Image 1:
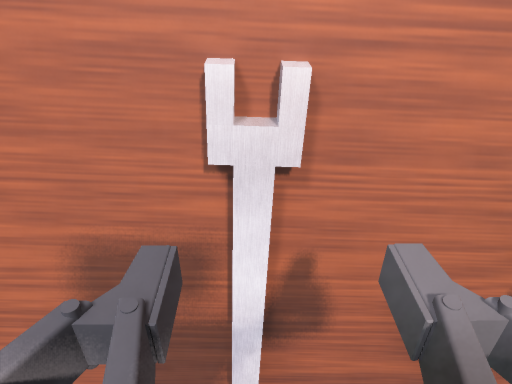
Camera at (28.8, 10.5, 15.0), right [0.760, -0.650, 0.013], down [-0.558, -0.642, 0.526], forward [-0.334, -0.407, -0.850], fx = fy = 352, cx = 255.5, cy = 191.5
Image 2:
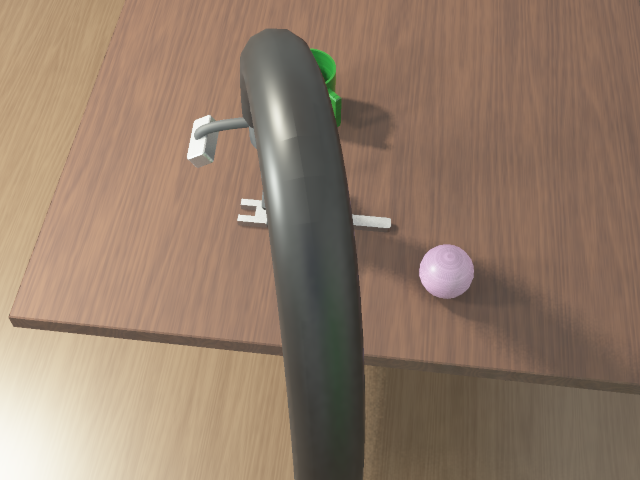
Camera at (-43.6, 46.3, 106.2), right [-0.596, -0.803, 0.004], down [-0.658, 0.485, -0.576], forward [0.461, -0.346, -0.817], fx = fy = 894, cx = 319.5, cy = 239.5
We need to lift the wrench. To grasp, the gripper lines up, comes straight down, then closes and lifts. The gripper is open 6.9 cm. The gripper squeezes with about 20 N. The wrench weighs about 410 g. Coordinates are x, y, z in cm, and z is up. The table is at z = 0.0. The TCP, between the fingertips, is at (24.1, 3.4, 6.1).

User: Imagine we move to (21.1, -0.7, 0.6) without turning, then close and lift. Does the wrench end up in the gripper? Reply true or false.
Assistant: true
